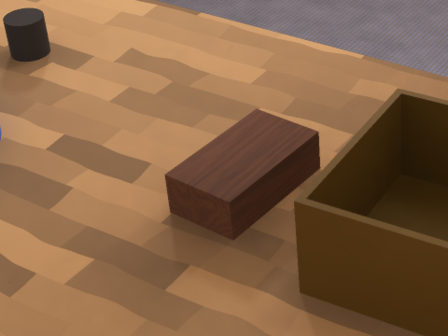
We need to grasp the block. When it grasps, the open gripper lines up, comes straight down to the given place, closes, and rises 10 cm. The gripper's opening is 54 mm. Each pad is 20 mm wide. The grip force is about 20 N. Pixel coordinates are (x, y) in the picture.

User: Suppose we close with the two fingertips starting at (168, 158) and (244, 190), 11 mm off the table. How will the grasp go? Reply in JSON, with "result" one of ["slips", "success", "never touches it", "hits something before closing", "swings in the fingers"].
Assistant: {"result": "hits something before closing"}
